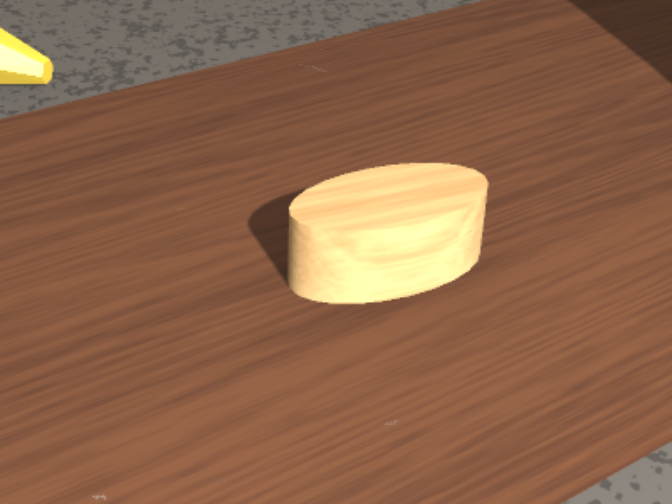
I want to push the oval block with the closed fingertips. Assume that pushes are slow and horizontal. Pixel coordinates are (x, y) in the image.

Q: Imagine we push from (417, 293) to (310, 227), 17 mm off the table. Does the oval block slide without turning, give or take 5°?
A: No
